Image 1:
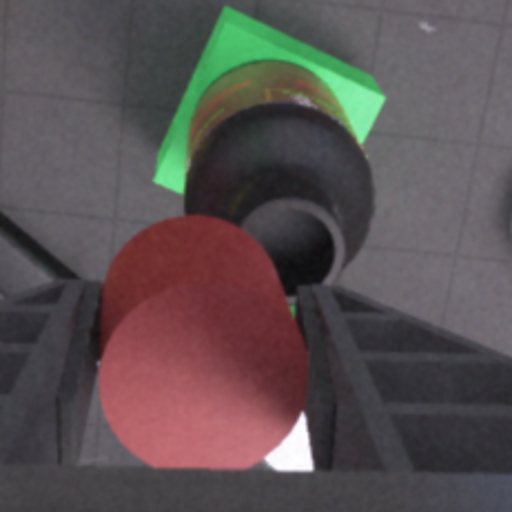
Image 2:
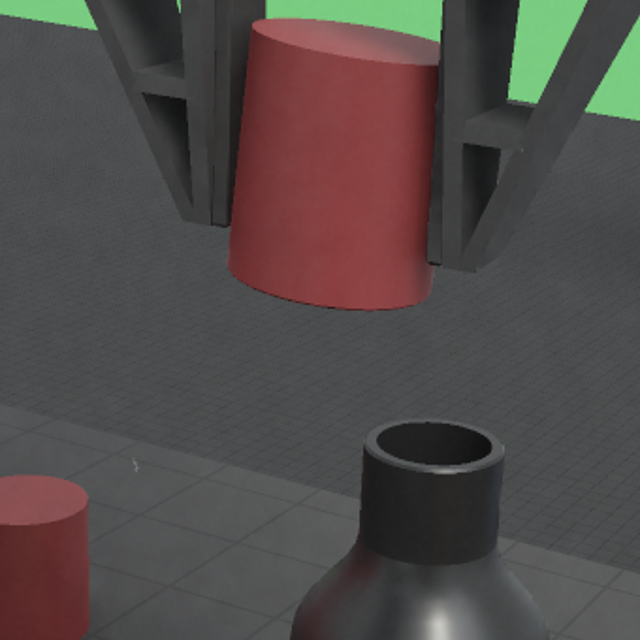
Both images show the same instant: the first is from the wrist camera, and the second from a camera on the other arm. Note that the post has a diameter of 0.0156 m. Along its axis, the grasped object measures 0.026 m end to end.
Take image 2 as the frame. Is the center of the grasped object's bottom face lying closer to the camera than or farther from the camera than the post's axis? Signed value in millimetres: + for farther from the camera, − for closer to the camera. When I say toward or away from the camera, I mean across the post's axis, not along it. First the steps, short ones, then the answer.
Image 2: leading end at (329, 278), post at (434, 443)
Image 1: leading end at (191, 301), post at (289, 253)
Let g be the gap along the axis, d the offset away from image 2's camera, and s the offset to the right in image 2
s ≈ -12.4 mm
In image 2 it looks 16.9 mm out along the axis: 0.93 g + 0.37 d + 0.01 s = 16.9
In image 1 it looks 3.6 mm out along the axis: 0.33 g - 0.93 d - 0.16 s = 3.6
Solving: g = 16.6 mm, d = 4.2 mm
Answer: 4.2
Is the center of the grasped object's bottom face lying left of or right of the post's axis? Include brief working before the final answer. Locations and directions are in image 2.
Leading end at (329, 278), post at (434, 443)
Gap along the axis ≈ 16.7 mm
Pushed straight on, it lands at (323, 422)
Its miss has a component of 112.1 px left
Scale that way ≈ 9.05 px/mm
Offset = 112.1 / 9.05 = 12.4 mm
Answer: Left
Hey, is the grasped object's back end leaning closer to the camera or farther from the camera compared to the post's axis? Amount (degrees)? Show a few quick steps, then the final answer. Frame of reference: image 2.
Leading end at (329, 278)
20 mm back along its center line: (352, 94)
If it were straight, that would be at (337, 93)
The difference has a component of 0.2 px farther from the camera
At about 1.85 px/mm, that's 0.2 / 1.85 = 0.1 mm
Its back end leans asin(0.1 / 20) = 0° that way
Answer: 0 deg
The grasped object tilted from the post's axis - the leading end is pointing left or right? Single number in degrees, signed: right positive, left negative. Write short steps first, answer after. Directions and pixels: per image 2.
Leading end at (329, 278)
20 mm back along its center line: (352, 94)
If it were straight, that would be at (337, 93)
The difference has a component of 15.5 px right
At about 9.68 px/mm, that's 15.5 / 9.68 = 1.6 mm
Its back end leans asin(1.6 / 20) = 5° that way, so its leading end points left
Answer: -5
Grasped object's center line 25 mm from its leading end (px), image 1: (205, 380)
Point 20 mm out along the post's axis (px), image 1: (298, 307)
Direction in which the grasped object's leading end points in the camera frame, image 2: [-0.16, 0.92, 0.37]
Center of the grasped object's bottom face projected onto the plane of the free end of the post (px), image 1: (193, 256)
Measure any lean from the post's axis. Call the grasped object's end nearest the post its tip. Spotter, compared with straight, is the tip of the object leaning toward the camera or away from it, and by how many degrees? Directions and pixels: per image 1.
Away from the camera, 2°
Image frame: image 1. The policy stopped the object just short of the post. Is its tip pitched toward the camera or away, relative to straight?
Its tip is pitched away from the camera.
